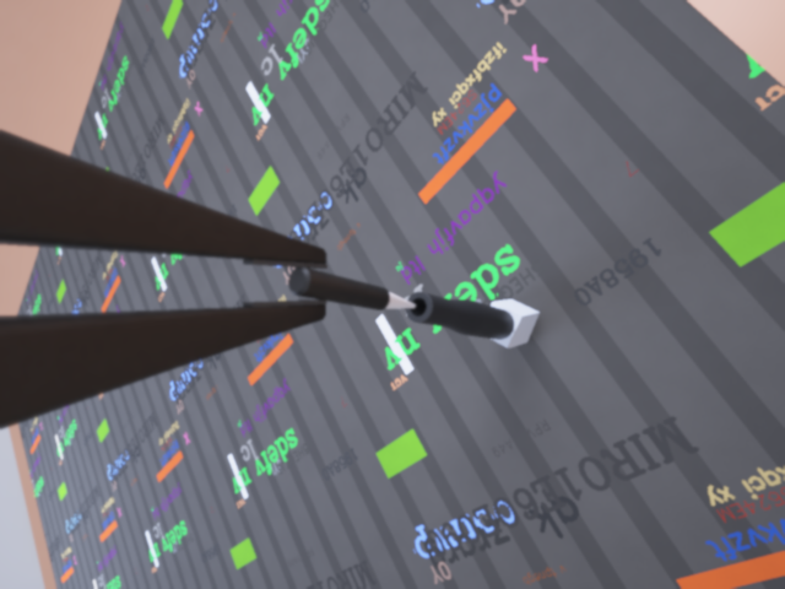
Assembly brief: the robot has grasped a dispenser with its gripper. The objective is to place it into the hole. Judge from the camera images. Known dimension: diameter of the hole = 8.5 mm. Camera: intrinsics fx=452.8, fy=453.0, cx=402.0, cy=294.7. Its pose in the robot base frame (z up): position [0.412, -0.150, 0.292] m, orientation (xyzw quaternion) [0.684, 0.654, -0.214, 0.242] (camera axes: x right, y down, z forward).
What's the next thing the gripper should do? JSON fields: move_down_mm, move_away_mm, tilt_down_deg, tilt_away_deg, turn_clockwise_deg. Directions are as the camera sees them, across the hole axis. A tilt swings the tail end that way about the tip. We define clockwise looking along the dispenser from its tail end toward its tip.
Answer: {"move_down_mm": -0.1, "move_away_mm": 0.0, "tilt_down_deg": 0, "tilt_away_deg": 0, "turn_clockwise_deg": 0}
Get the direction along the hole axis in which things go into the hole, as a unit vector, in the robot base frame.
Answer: [0.18, -0.08, -0.98]
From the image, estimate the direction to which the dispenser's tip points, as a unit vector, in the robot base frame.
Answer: [0.18, -0.09, -0.98]
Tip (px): [413, 306]
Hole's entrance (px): [418, 307]
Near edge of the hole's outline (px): [426, 308]
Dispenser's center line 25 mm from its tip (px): [380, 298]
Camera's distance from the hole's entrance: 20.1 cm
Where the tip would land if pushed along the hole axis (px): [418, 307]
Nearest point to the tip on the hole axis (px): [413, 305]
